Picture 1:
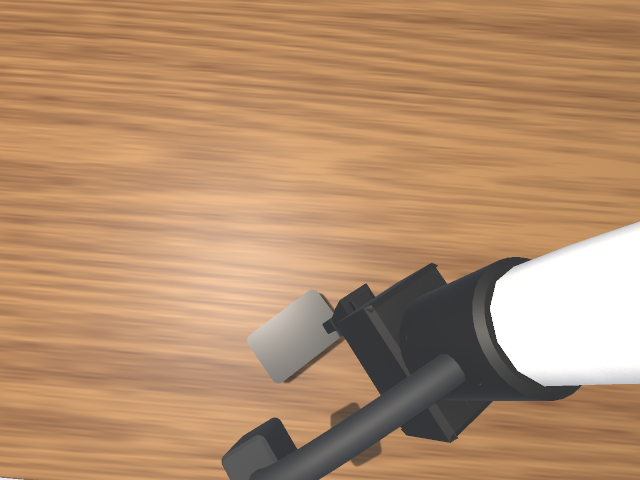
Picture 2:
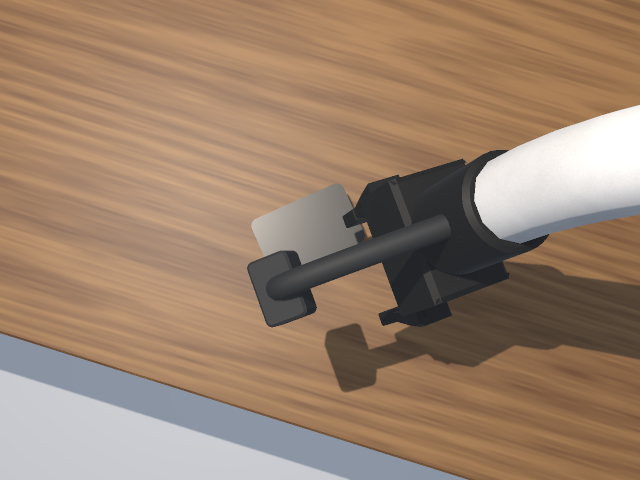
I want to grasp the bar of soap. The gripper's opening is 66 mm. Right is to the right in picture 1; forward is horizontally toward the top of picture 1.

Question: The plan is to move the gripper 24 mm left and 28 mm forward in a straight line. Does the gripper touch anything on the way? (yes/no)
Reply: no
